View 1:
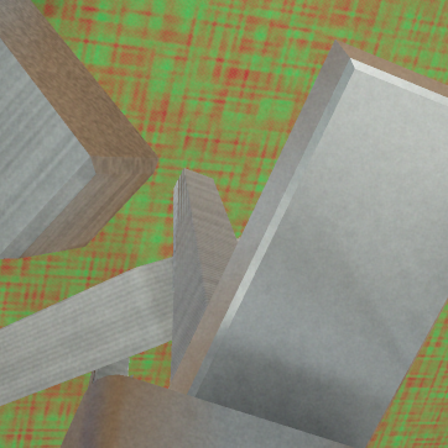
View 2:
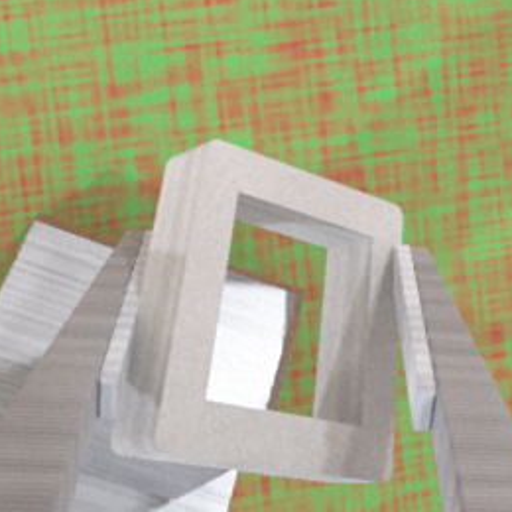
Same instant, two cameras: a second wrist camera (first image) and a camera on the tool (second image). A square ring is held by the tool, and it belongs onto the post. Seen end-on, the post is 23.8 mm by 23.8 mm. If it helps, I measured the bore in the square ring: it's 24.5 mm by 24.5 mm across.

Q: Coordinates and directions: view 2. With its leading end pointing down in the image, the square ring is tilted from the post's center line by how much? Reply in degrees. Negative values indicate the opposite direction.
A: -4.8
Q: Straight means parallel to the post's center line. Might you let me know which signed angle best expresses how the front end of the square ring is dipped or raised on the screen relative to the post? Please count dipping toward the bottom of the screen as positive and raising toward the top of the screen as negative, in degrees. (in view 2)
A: -4.8°
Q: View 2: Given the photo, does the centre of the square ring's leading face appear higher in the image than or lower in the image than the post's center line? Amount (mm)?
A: Lower, 0.3 mm
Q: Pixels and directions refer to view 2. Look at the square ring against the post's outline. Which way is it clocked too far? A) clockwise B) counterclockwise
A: B
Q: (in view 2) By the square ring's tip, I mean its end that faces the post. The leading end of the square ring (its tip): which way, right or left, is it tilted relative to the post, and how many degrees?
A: Left, 20.8°
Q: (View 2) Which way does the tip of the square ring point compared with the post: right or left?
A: Left
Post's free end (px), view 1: (90, 213)
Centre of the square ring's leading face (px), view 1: (129, 281)
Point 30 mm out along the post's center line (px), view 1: (196, 358)
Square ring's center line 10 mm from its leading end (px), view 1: (147, 343)
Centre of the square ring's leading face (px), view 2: (253, 317)
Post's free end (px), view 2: (218, 338)
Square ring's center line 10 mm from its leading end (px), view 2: (298, 308)
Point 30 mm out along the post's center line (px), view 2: (277, 279)
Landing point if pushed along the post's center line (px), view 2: (227, 341)
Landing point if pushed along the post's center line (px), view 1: (84, 219)
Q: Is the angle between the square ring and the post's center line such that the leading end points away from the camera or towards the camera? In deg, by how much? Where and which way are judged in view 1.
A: Towards, 9.9°
